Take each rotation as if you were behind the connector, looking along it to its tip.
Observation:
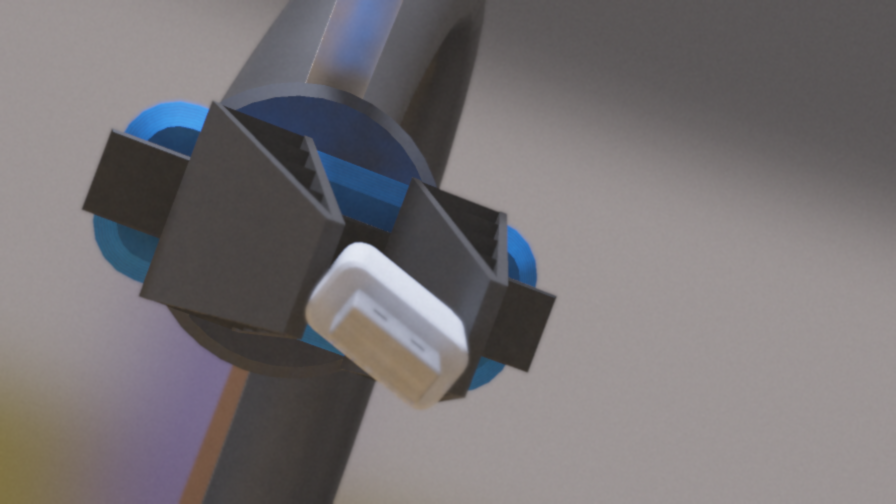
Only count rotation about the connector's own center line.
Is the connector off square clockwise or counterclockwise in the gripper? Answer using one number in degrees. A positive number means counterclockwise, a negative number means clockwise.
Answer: 17.9
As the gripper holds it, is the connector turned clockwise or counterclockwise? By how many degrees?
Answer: Counterclockwise, 17.9°
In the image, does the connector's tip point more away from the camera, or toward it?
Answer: Toward
